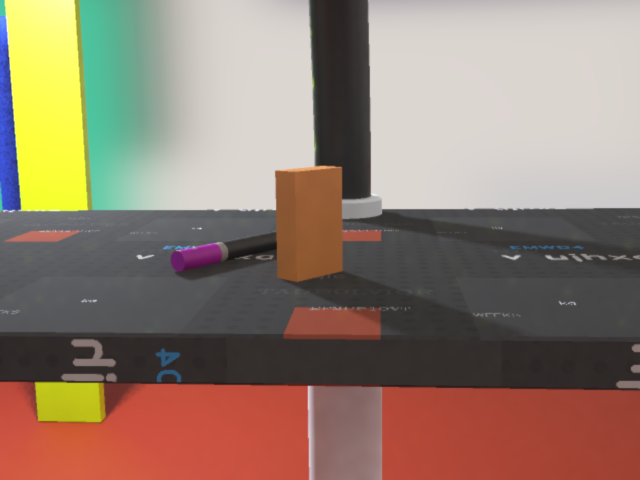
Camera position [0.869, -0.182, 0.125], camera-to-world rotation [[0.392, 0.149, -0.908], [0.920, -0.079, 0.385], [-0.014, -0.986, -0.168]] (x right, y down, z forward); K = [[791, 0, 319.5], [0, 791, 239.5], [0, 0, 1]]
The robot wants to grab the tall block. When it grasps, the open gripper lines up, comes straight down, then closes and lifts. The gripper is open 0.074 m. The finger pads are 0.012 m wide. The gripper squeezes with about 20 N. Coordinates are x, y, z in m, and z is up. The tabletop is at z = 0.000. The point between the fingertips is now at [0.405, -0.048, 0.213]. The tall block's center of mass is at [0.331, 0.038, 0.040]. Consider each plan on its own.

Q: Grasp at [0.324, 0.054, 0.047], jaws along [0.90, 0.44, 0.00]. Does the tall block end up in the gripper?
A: Yes.

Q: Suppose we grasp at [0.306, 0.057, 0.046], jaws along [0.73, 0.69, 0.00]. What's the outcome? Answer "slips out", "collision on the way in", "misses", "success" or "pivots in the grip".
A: slips out
